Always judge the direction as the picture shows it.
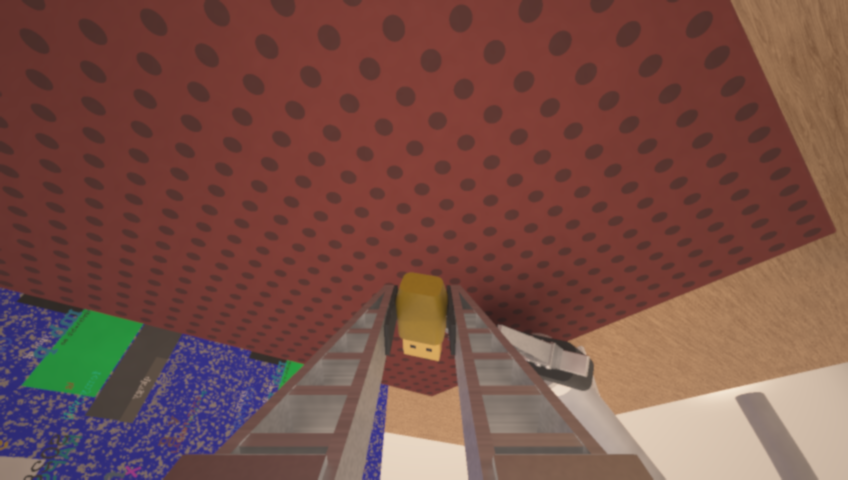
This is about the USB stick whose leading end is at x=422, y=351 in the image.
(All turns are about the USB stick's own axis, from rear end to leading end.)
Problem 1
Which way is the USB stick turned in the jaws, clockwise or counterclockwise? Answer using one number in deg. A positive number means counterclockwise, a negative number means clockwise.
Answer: -13
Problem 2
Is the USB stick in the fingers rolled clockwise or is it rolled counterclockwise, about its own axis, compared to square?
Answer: clockwise
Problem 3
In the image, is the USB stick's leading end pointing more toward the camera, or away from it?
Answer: away
